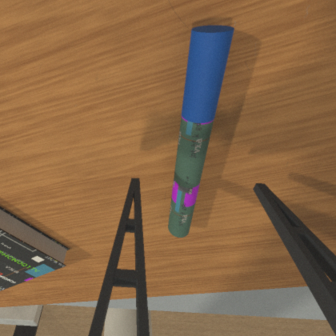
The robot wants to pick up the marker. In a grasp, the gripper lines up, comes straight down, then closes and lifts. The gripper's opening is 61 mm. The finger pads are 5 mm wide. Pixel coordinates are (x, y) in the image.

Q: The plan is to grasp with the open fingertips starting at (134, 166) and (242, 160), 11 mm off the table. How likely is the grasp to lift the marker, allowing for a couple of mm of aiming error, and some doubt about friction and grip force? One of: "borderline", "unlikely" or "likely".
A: borderline
